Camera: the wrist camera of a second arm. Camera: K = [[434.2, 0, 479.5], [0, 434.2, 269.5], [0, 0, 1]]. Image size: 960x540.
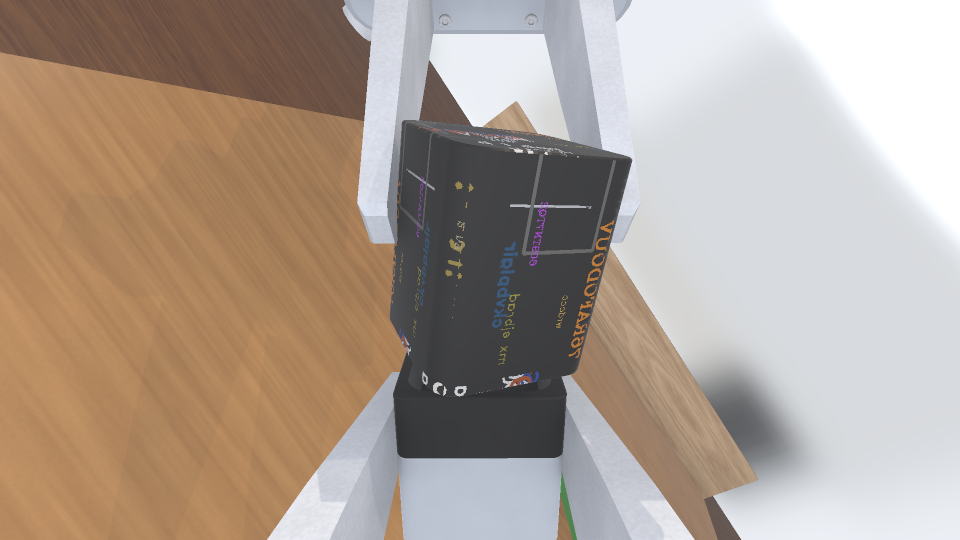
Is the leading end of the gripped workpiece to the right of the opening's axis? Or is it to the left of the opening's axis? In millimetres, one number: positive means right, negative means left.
0.0
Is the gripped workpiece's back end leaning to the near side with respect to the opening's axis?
Yes
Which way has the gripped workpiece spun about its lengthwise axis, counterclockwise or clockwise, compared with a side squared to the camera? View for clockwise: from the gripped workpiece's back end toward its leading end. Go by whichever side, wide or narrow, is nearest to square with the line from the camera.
Counterclockwise
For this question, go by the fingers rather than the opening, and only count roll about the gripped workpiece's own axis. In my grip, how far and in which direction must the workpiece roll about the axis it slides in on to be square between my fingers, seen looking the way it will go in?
25° clockwise
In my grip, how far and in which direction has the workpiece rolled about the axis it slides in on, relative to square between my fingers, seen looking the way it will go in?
25° counterclockwise
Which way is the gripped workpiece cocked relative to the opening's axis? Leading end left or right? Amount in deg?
8° left
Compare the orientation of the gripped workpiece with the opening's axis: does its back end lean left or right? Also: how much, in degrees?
8° right
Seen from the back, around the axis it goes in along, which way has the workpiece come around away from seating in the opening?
Counterclockwise
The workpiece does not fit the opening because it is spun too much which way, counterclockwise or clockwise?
counterclockwise
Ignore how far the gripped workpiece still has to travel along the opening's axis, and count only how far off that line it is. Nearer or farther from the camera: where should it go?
farther
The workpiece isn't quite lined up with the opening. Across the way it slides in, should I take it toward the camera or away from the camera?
away
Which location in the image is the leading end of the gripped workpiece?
(479,339)
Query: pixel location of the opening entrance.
(479,354)
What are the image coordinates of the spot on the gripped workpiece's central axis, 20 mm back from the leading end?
(492,257)
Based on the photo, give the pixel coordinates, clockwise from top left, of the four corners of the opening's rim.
(423,327), (536,326), (555,391), (404,391)
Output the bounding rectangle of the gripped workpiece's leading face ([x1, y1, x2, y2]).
[384, 298, 588, 403]
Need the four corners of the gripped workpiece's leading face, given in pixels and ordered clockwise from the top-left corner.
(384,309), (509,298), (588,372), (432,403)
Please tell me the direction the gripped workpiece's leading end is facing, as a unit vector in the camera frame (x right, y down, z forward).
[-0.13, 0.92, 0.37]
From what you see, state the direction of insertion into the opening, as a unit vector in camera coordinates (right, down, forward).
[0.00, 0.95, 0.30]
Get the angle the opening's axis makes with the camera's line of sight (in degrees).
61
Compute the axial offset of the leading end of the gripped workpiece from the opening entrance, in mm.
14.8
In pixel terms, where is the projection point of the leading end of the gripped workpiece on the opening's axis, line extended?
(479,305)
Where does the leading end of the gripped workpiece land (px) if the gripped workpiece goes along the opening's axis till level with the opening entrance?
(479,395)
